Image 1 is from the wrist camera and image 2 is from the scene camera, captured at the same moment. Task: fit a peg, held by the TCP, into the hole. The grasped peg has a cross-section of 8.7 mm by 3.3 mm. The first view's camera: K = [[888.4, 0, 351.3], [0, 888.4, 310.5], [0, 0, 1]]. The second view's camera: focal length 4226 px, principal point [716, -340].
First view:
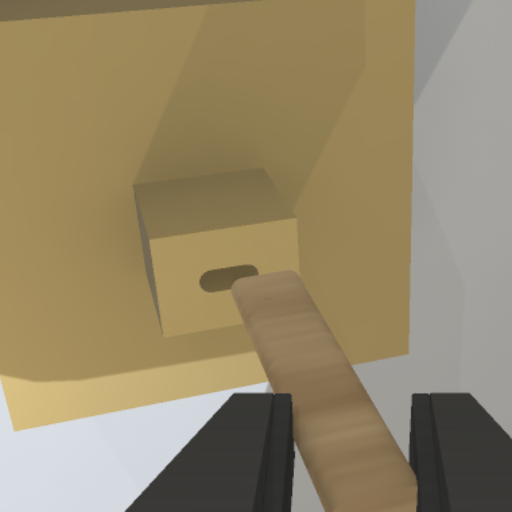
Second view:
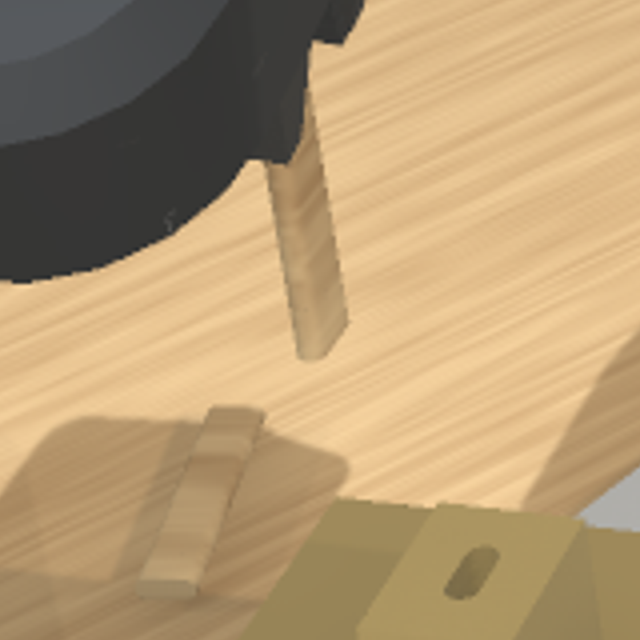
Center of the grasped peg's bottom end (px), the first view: [265, 285]
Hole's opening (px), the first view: [229, 278]
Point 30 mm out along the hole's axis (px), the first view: [275, 382]
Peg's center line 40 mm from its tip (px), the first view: [372, 495]
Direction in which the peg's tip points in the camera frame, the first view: [-0.31, -0.48, 0.82]
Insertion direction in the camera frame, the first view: [-0.31, -0.48, 0.82]
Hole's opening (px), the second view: [472, 572]
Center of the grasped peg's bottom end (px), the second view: [323, 339]
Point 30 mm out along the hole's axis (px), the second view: [434, 333]
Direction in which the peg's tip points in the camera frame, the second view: [0.11, 0.91, 0.40]
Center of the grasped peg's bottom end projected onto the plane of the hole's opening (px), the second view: [360, 558]
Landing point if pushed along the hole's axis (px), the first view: [222, 201]

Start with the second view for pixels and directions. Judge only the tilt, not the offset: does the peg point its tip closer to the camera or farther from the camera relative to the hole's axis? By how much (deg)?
0.0 degrees

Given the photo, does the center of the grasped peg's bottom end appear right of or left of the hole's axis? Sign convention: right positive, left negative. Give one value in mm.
-11.4

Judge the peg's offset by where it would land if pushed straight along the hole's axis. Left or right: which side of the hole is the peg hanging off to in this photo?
left

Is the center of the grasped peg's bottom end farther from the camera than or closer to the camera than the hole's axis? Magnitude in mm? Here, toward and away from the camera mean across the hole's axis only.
Farther, 6.3 mm

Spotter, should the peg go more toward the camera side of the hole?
Yes
